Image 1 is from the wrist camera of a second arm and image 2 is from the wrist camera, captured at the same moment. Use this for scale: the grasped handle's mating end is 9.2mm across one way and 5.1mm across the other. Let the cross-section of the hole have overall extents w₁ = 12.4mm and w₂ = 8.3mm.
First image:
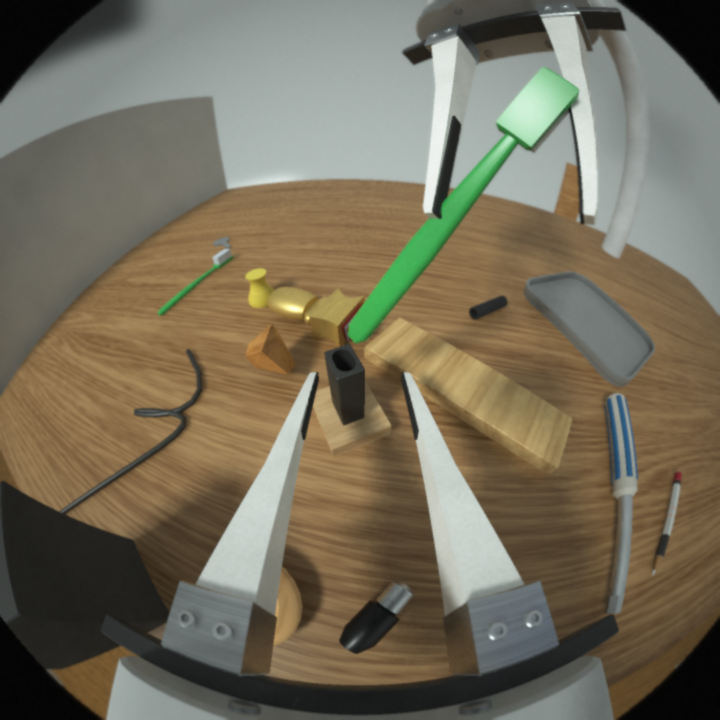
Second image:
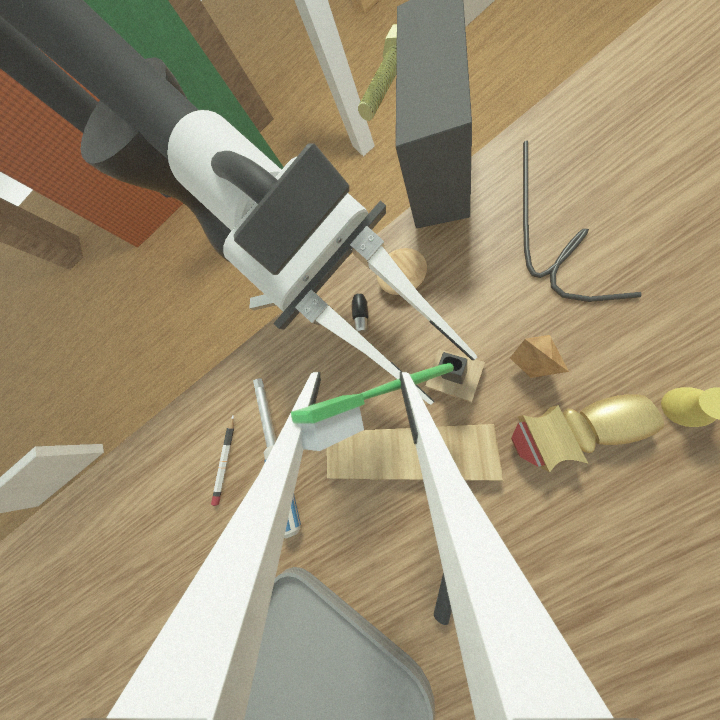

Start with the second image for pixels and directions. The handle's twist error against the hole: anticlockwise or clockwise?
The twist error is anticlockwise.

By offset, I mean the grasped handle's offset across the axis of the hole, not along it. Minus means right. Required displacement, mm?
-1.8 mm

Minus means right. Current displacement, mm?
1.8 mm

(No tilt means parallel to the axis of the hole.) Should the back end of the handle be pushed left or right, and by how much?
Right, 22°

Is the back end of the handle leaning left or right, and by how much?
Left, 22°

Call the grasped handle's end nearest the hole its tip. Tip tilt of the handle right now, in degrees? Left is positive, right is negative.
-22°

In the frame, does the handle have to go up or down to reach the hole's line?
It has to go up in the frame.

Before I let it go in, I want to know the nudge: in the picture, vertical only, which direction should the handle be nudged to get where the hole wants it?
Up

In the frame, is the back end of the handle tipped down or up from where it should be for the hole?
down

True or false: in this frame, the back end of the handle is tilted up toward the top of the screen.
False

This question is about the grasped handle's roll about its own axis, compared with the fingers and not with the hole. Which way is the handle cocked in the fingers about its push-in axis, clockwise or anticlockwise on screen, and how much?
anticlockwise, 15°

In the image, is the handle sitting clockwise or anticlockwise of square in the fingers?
anticlockwise

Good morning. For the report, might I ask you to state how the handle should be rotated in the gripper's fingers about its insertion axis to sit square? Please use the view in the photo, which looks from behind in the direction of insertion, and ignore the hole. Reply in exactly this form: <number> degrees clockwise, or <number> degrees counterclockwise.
15 degrees clockwise
